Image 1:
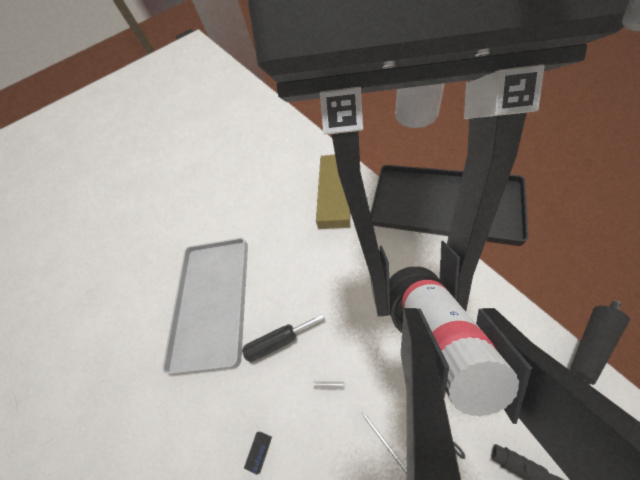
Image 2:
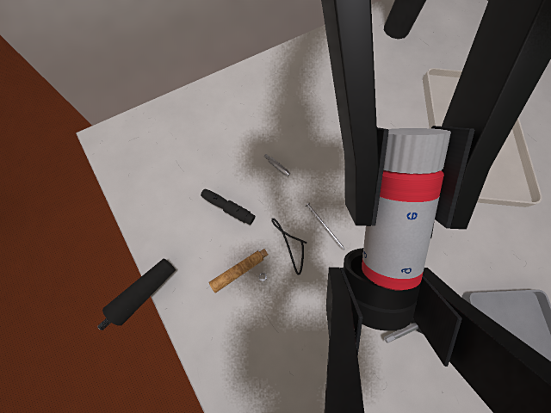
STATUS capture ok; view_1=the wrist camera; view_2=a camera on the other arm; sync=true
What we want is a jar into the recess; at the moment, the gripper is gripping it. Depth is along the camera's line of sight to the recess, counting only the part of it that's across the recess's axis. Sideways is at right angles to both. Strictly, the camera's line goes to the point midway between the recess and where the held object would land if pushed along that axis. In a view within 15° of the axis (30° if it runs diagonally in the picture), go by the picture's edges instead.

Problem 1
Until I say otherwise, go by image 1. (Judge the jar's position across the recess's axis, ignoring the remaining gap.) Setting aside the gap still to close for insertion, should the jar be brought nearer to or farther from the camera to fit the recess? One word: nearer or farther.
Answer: farther
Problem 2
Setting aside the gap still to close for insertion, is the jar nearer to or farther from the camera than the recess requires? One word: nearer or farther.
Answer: nearer
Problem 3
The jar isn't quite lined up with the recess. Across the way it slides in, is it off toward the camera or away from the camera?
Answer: toward
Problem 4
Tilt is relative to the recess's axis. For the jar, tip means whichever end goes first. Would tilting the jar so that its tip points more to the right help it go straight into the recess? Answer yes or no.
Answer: yes
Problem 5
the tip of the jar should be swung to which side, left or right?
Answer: right
